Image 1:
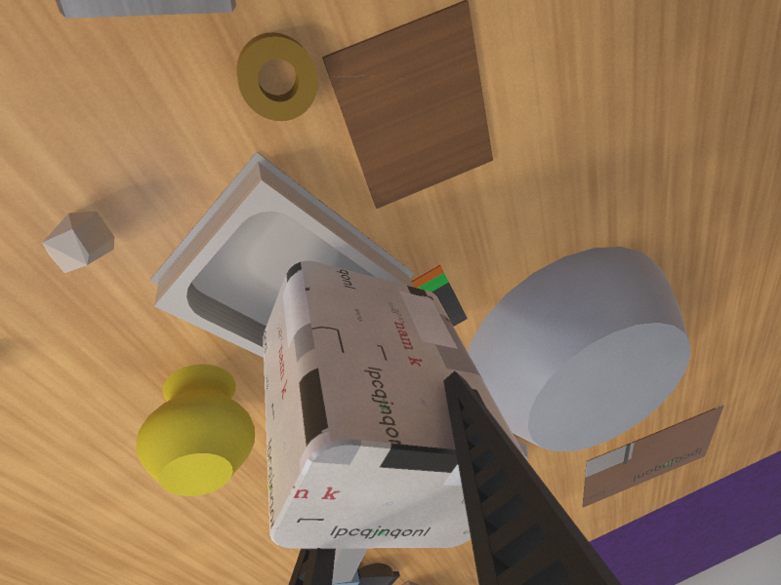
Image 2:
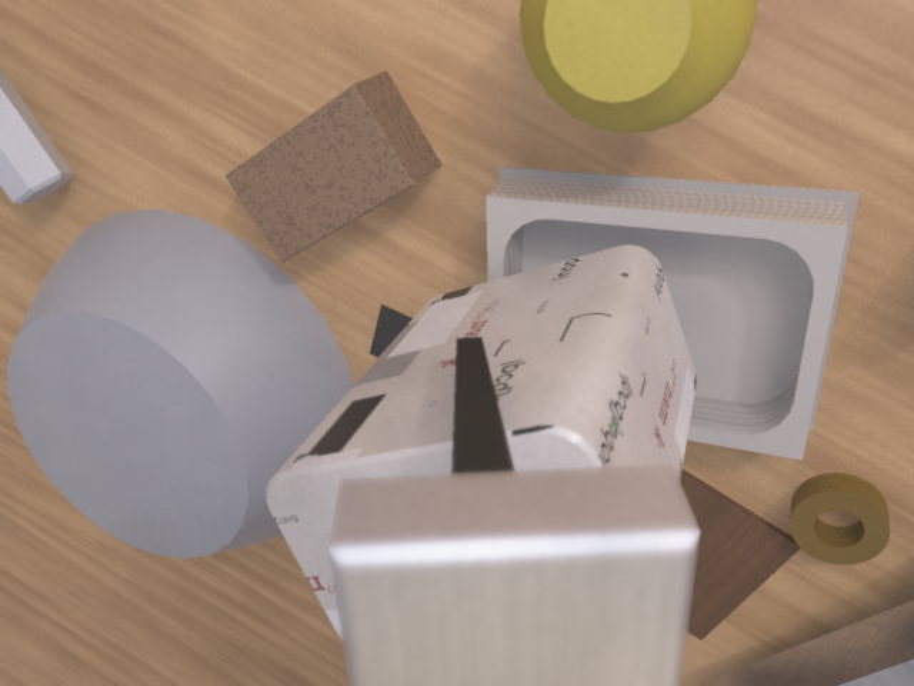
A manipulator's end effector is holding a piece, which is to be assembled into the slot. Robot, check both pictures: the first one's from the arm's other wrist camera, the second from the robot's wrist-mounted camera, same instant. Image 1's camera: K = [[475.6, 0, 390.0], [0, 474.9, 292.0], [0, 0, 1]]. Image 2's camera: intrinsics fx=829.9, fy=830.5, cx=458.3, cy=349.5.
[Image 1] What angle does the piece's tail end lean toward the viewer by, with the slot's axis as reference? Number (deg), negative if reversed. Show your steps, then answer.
Leading end at (353, 319)
50 mm back along its center line: (384, 428)
If it were straight, that would be at (392, 429)
The difference has a component of 3.1 px toward the viewer
At about 2.19 px/mm, that's 3.1 / 2.19 = 1.4 mm
Its tail end leans asin(1.4 / 50) = 2° that way, so its leading end points away from the viewer
Final answer: 2
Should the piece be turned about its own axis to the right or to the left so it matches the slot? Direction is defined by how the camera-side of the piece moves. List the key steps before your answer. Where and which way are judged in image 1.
Across its leading end, its midline runs from (276, 303) to (419, 334)
Matched to the slot, that would run from (291, 280) to (404, 352)
So it's rolled about 21° to the left
Final answer: Right
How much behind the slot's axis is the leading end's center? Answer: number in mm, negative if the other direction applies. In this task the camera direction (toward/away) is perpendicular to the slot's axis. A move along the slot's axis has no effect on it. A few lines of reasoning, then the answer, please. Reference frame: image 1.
Image 1: leading end at (353, 319), slot at (299, 301)
Image 2: leading end at (554, 348), slot at (644, 328)
Let g be the gap along the axis, d the offset away from image 1's camera, and s the offset to the right in image 1
s ≈ 16.3 mm
In image 1 it looks 10.8 mm out along the axis: 0.6 g + 0.8 d - 0.07 s = 10.8
In image 2 it looks -17.0 mm across the axis (right is positive): -0.94 d - 0.33 s = -17.0
Solving: g = 3.4 mm, d = 12.4 mm
Final answer: 12.4
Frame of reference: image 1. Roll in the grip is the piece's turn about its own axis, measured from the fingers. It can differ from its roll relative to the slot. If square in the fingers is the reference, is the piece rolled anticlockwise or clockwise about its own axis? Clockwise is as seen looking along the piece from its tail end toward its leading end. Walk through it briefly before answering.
Across its leading end, its midline runs from (276, 303) to (419, 334)
Square in the fingers, that would run from (291, 280) to (404, 352)
So it's rolled about 21° anticlockwise
Final answer: Anticlockwise
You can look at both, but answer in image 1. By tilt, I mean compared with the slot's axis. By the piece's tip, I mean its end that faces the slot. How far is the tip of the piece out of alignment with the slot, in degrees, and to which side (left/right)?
2 degrees, right
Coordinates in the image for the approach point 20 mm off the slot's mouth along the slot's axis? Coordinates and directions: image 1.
(307, 338)
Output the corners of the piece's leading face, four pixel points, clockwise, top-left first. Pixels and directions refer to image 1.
(294, 257), (441, 295), (399, 369), (261, 345)
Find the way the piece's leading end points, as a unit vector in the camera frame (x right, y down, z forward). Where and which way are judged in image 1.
[-0.24, -0.56, 0.79]
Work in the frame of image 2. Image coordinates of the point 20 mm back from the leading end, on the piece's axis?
(532, 390)
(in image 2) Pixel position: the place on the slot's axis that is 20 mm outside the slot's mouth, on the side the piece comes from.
(626, 372)
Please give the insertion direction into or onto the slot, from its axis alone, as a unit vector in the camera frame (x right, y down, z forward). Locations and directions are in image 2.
[0.36, -0.46, 0.81]
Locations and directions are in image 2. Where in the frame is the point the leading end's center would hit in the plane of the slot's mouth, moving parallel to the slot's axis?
(558, 341)
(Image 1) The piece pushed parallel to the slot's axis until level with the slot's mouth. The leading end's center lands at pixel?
(351, 314)
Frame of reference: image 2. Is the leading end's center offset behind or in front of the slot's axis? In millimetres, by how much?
12.8 mm behind
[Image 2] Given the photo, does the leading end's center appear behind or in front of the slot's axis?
Behind
